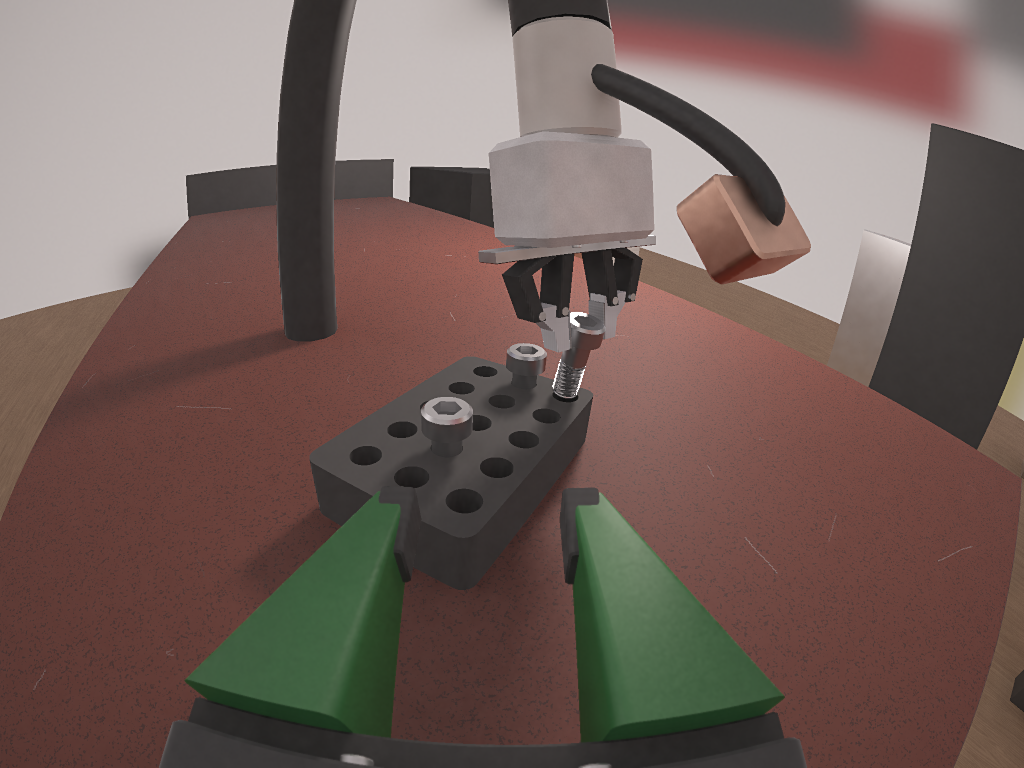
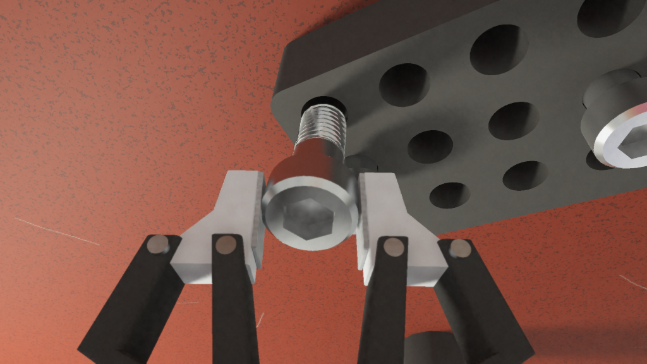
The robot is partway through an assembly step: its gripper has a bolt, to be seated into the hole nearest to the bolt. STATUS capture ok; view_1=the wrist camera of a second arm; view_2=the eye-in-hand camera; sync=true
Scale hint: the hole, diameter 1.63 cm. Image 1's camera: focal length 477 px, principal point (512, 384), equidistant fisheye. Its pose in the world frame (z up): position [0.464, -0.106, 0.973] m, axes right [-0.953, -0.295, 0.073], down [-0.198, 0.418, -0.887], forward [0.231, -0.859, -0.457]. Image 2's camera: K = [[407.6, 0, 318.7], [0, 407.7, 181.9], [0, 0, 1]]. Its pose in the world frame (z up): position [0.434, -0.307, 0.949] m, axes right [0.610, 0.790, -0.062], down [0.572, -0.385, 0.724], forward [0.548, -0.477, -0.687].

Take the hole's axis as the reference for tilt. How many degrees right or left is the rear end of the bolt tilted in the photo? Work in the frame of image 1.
8° right.
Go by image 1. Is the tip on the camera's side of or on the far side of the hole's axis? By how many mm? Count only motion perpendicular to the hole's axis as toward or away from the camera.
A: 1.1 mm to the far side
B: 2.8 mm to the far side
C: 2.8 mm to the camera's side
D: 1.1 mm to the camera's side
A
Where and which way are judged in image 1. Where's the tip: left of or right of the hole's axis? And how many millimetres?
left, 1.1 mm
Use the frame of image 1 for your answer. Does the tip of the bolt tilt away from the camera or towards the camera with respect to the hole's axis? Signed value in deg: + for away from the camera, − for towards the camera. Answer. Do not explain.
6
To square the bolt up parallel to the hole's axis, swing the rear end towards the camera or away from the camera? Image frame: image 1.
away
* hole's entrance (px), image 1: (565, 395)
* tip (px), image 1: (564, 391)
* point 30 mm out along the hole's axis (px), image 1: (571, 351)
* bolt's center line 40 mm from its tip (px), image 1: (581, 335)
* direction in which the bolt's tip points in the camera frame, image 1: [-0.19, 0.81, 0.55]
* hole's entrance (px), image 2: (324, 115)
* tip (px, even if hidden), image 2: (324, 123)
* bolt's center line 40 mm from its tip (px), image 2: (312, 196)
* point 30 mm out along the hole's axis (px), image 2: (318, 178)
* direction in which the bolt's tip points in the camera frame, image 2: [0.09, -0.60, 0.79]
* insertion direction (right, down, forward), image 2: [0.06, -0.72, 0.69]
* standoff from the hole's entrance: 2.3 mm
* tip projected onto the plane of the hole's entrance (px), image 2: (324, 119)
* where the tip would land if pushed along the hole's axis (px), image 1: (563, 394)
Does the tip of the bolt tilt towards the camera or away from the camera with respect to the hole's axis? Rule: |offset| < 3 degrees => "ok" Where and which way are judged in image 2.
away
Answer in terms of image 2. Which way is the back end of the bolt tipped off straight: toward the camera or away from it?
The back end is tipped toward the camera.
